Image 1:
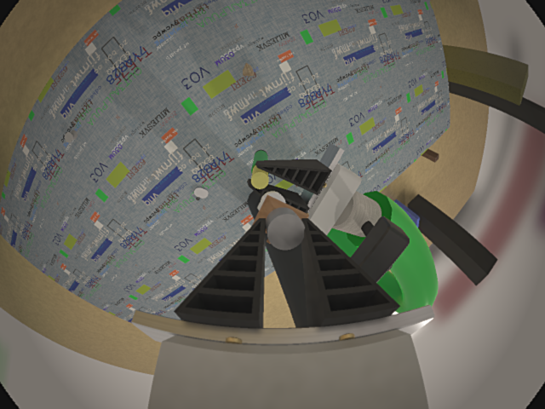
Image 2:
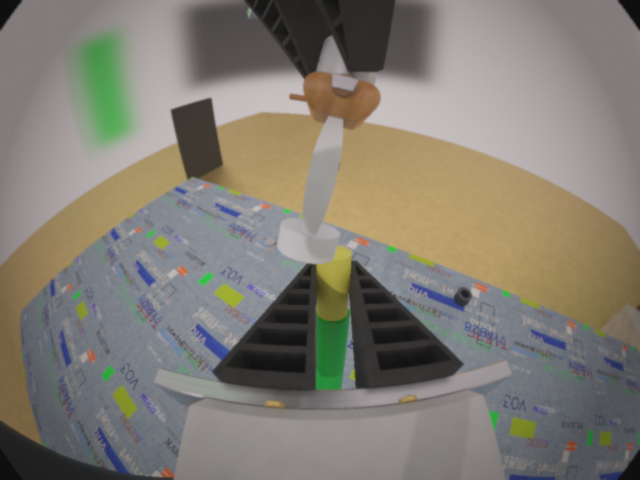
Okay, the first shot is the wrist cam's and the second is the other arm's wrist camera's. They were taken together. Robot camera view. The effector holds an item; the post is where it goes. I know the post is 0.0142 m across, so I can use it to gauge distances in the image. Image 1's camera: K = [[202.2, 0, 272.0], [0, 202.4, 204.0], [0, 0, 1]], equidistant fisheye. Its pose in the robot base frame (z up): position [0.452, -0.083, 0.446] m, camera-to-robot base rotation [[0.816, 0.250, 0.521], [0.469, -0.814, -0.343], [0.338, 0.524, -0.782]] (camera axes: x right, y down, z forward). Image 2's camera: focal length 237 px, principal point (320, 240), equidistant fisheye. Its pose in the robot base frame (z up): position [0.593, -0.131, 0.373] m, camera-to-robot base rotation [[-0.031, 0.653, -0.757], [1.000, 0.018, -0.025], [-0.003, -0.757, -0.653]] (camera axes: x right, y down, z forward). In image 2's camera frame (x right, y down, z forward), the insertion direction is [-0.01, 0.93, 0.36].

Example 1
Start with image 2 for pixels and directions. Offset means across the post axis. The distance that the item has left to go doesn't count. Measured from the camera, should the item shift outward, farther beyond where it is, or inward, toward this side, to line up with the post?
Outward

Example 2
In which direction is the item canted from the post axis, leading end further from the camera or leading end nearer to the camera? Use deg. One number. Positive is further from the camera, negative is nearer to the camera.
-3

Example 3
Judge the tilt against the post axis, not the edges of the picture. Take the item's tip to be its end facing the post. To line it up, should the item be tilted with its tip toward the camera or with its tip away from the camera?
Tilt it 3° with its tip away from the camera.

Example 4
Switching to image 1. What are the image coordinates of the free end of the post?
(259, 180)

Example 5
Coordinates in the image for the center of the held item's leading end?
(272, 203)

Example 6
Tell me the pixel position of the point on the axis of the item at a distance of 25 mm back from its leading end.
(275, 210)

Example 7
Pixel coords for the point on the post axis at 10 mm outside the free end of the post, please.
(259, 184)

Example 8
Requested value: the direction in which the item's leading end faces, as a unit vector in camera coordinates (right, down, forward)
[-0.10, -0.21, 0.97]

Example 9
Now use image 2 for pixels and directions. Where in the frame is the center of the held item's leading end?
(305, 251)

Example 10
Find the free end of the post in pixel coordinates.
(334, 252)

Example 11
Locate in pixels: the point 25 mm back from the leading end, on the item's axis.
(322, 176)

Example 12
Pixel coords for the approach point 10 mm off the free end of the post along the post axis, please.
(334, 228)

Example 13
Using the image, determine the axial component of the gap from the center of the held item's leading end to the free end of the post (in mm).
7.5

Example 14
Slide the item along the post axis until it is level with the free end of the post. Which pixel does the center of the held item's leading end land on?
(306, 270)

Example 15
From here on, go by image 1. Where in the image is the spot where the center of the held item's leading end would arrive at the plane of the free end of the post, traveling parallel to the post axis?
(271, 199)

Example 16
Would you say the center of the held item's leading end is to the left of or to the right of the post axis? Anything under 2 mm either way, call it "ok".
Right

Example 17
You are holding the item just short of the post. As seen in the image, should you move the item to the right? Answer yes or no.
No
